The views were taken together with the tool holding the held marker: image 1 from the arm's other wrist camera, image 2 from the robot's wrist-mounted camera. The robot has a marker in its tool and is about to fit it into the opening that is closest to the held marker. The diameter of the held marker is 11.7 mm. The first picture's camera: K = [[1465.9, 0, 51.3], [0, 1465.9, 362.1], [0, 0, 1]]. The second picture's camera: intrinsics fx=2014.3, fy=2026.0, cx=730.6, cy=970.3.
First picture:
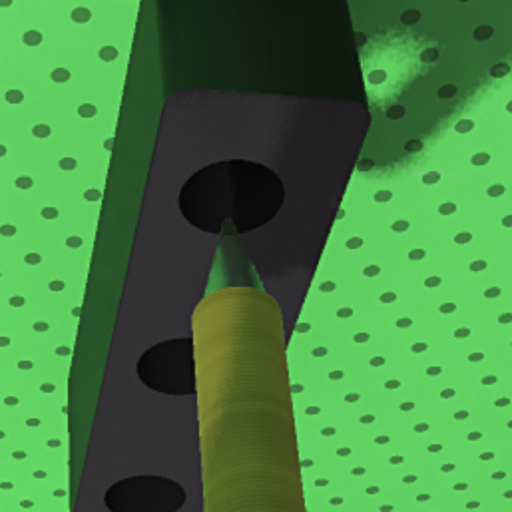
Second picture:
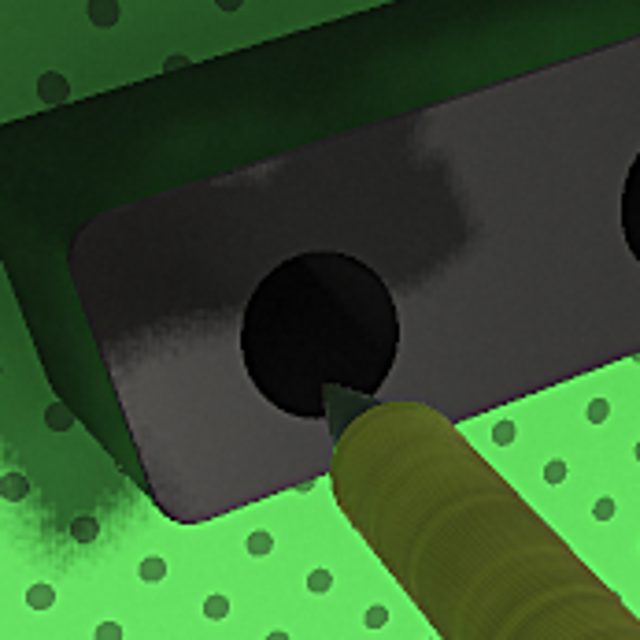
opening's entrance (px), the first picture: [231, 198]
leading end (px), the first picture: [227, 220]
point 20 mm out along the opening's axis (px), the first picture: [242, 302]
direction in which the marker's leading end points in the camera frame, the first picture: [0.02, -0.73, 0.68]
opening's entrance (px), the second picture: [321, 336]
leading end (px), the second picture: [327, 389]
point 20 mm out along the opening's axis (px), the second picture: [405, 402]
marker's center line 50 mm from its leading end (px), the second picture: [537, 630]
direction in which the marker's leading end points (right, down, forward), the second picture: [-0.45, -0.55, 0.71]
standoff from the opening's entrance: 7.5 mm
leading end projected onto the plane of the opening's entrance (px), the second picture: [298, 365]
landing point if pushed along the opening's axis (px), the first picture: [223, 183]
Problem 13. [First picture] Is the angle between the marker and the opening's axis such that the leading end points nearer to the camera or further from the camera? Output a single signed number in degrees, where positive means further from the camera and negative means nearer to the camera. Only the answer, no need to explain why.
4
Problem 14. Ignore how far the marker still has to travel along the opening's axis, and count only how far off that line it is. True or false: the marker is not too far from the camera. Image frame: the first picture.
True
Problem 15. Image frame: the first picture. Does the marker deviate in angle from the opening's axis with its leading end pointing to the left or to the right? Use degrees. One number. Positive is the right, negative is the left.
0
